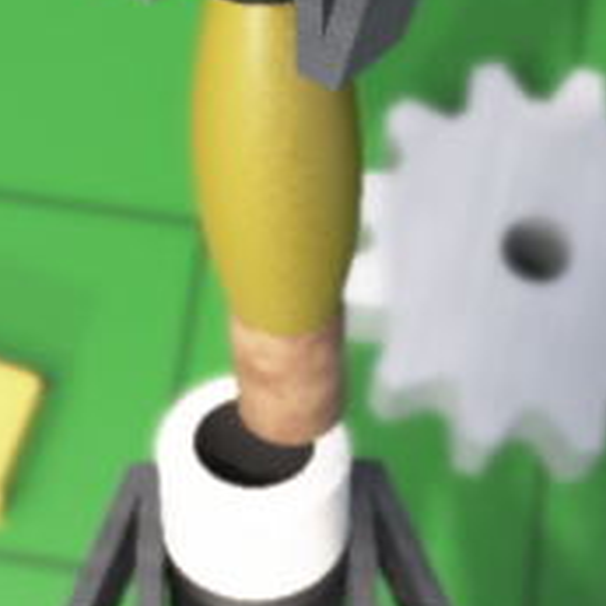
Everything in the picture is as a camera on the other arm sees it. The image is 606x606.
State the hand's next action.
Swing the held insert's back end 2.2° right and 2.2° away from the camera, pivoting on its tip. Shift the held insert 2 mm left and 1 mm toward the camera. Then guide it straight in.
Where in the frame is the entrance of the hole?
[254, 441]
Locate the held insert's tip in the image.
[292, 403]
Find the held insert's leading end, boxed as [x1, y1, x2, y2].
[237, 361, 348, 446]
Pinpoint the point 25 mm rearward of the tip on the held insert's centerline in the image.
[274, 87]
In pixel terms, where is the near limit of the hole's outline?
[254, 490]
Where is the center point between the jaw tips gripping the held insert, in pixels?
[256, 11]
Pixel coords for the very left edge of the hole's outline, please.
[191, 441]
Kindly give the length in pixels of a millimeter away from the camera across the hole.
12.5
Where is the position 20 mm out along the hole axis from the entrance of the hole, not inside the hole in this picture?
[249, 192]
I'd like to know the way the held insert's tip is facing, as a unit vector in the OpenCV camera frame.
[0.06, 0.77, 0.63]
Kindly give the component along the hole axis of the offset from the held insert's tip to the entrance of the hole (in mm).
2 mm
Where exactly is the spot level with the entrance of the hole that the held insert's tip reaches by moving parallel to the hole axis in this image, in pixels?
[292, 428]
